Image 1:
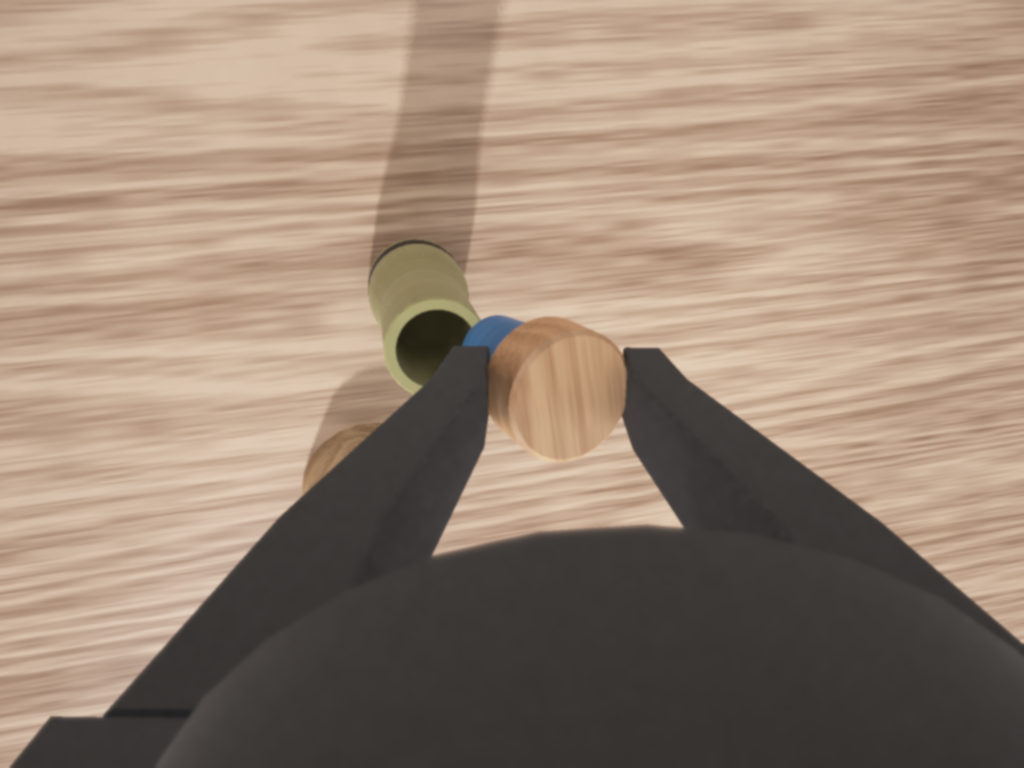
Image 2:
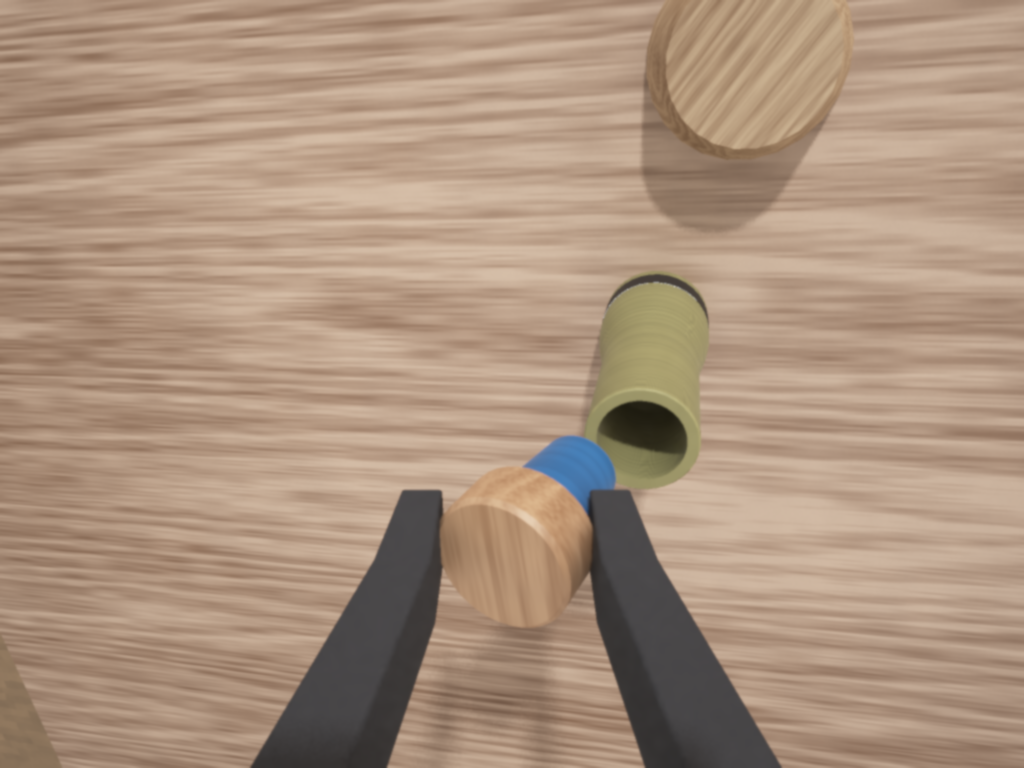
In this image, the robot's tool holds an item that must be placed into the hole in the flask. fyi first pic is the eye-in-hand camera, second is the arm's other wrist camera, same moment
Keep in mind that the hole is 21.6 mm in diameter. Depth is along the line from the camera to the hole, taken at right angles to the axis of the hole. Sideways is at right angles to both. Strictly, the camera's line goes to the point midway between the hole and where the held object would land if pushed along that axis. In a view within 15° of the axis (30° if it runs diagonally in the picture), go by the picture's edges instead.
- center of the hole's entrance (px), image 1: [437, 349]
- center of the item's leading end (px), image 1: [495, 350]
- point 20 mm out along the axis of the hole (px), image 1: [445, 373]
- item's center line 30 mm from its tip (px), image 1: [554, 387]
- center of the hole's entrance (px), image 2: [641, 441]
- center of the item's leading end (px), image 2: [578, 471]
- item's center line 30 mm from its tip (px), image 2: [518, 543]
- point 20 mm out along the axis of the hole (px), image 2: [635, 486]
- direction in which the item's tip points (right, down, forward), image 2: [0.46, -0.38, 0.80]
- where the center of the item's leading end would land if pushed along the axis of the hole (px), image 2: [585, 444]
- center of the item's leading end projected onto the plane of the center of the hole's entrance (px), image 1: [487, 337]
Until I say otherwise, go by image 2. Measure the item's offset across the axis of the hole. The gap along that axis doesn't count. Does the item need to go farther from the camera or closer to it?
Closer to the camera, by 4.0 mm.
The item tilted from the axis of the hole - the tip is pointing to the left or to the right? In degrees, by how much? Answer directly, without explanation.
right, 16 deg
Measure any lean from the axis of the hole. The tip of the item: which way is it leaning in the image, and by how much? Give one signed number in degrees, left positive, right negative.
-16°
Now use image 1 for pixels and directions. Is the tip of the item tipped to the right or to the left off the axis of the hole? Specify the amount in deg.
left, 14 deg
